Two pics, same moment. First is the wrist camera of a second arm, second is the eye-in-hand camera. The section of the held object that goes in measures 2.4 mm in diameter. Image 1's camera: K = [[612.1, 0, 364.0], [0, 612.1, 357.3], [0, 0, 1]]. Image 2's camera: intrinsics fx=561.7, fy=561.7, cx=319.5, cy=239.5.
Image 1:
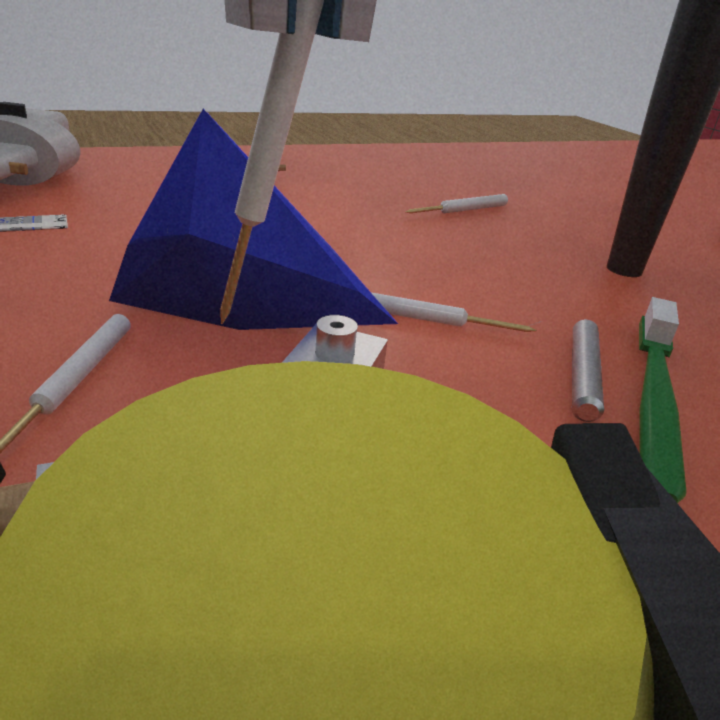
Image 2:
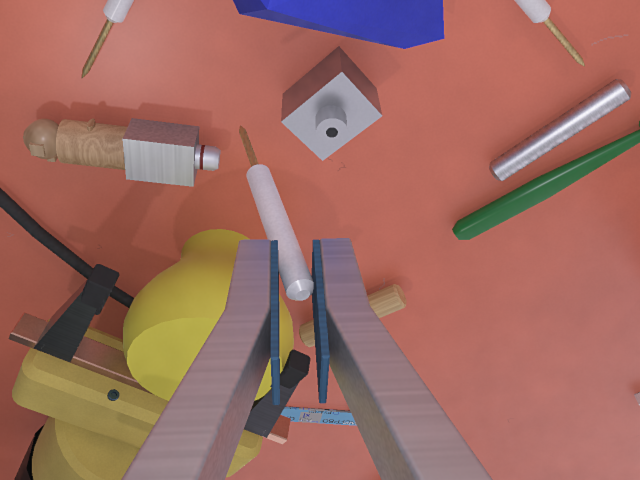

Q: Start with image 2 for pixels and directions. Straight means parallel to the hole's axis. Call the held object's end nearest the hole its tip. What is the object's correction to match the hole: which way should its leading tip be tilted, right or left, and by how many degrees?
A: Right, 15.3 degrees
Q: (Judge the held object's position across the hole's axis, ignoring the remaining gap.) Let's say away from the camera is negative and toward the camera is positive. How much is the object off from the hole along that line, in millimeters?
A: +3.0 mm
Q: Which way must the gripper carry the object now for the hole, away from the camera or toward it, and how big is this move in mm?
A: Away from the camera, 3.0 mm.
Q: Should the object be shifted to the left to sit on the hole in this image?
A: No
